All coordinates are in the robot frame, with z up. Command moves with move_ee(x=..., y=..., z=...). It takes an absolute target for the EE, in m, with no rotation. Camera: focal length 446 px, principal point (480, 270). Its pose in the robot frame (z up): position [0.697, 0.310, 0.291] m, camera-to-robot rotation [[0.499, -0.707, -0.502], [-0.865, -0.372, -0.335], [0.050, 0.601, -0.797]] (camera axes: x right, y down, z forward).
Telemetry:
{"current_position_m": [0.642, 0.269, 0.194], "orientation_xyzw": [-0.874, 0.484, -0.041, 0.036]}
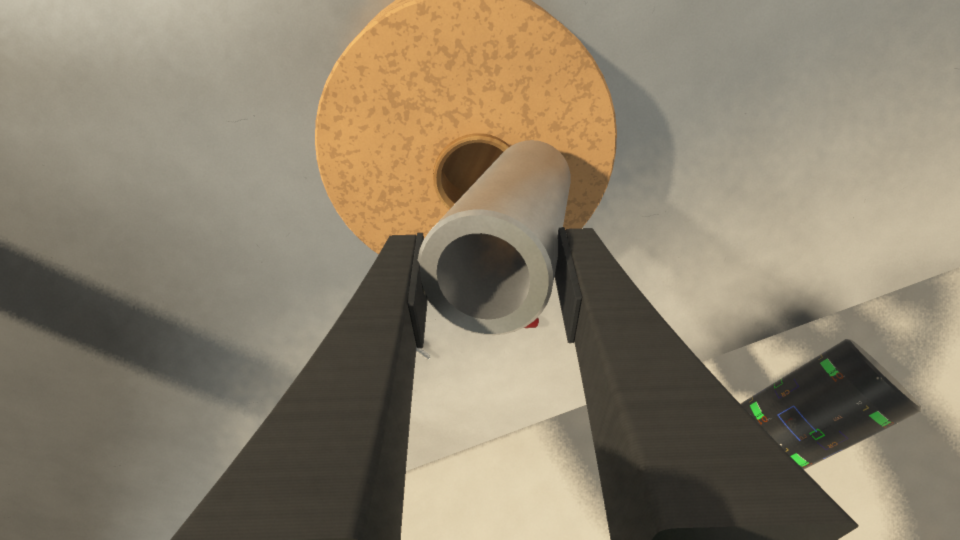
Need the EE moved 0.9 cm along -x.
move_ee(x=0.633, y=0.269, z=0.194)
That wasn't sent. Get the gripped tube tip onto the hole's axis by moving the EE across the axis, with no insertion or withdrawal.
move_ee(x=0.627, y=0.285, z=0.194)
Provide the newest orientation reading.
[-0.874, 0.484, -0.041, 0.036]
